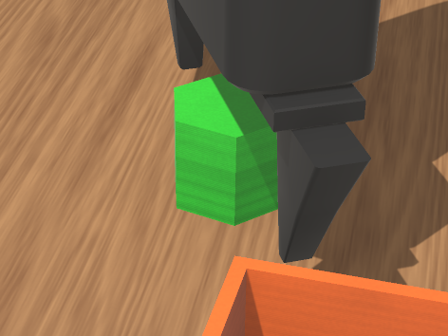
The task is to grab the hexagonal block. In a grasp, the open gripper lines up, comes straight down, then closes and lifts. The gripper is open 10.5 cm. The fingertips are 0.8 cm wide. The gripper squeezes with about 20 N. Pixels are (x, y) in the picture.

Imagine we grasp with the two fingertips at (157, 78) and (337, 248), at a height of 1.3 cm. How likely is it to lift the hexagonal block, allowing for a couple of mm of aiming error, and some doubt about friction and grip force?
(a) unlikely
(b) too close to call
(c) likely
c
